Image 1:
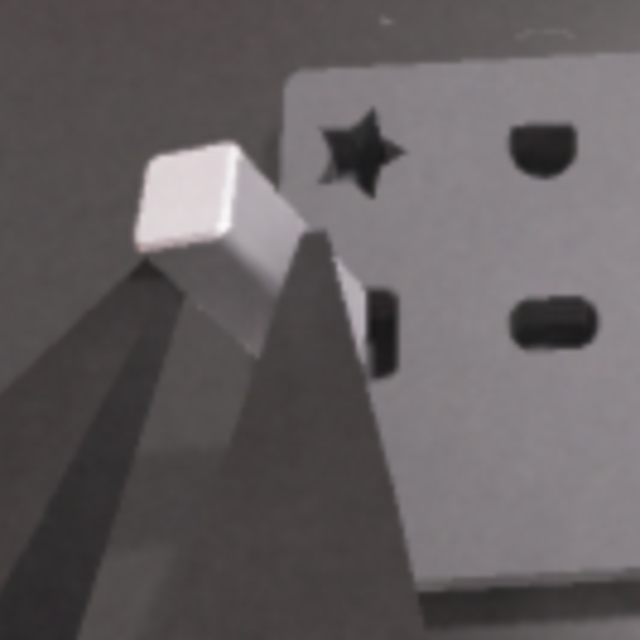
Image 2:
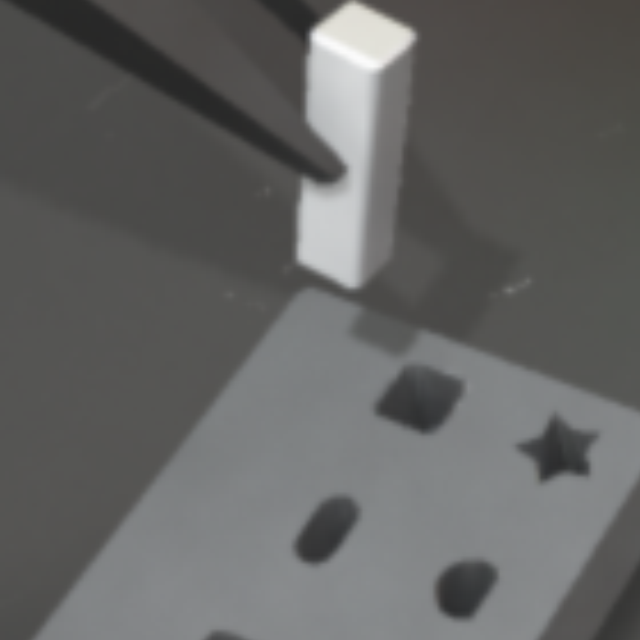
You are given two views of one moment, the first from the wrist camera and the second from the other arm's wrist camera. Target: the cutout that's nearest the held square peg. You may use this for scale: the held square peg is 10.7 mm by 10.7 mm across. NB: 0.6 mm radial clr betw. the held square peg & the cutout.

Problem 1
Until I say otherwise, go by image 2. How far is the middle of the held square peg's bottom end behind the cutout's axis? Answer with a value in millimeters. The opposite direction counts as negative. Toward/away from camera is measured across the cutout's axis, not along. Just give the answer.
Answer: 4.6
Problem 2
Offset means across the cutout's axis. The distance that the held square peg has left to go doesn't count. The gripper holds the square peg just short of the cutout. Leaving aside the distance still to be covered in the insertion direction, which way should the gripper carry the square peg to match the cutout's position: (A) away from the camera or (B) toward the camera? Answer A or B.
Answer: B
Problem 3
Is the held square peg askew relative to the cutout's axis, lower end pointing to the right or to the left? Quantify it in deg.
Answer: 19° left
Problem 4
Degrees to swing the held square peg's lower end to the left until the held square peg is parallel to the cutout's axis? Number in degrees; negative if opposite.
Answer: -19
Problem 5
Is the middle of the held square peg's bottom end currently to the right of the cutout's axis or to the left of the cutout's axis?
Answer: left
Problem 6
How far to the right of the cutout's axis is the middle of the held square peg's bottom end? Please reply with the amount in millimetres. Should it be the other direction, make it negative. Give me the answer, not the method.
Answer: -4.5
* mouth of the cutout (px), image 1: (355, 334)
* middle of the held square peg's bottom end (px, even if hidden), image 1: (326, 336)
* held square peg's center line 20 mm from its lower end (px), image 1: (256, 266)
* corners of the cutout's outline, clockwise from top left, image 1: (315, 292), (396, 288), (396, 377), (312, 381)
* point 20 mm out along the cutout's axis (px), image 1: (337, 299)
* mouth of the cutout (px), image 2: (420, 395)
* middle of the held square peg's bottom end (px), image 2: (344, 259)
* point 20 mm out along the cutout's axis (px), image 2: (394, 313)
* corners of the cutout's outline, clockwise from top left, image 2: (408, 357), (470, 381), (433, 435), (370, 410)
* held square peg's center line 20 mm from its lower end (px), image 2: (354, 146)
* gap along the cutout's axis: 29.0 mm
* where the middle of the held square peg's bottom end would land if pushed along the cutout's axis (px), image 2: (387, 382)
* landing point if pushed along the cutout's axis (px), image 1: (354, 383)
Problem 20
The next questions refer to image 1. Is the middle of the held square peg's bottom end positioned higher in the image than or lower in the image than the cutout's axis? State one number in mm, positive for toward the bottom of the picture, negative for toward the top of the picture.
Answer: 6.4
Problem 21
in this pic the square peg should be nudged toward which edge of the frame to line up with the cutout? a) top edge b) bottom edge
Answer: a
